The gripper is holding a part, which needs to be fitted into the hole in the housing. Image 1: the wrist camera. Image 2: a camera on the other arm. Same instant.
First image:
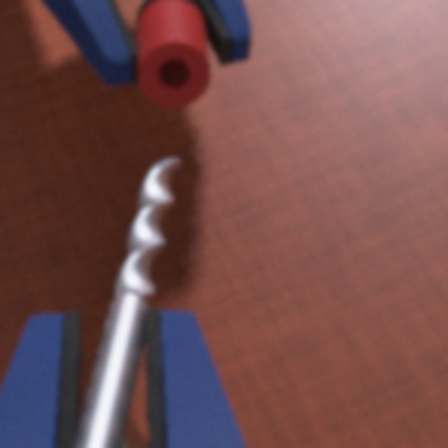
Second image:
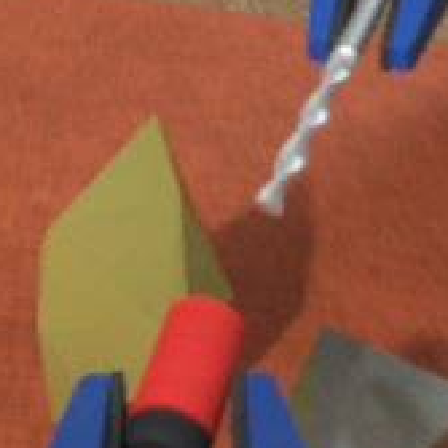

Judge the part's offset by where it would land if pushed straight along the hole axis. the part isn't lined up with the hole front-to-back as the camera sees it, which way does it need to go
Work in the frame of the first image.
forward, toward the camera
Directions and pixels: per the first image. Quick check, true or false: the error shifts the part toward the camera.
False
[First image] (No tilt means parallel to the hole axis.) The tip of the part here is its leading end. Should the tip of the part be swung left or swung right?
It should be swung left.
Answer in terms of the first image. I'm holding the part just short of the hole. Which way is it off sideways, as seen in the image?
Left.
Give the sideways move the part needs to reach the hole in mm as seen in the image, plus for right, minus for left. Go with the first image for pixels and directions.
+2.8 mm
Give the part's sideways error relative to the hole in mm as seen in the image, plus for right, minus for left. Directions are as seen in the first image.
-2.8 mm
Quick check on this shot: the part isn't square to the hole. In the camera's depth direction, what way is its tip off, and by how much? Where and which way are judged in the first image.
Away from the camera, 3.0°
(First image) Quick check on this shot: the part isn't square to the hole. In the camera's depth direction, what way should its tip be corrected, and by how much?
Toward the camera, 3.0°
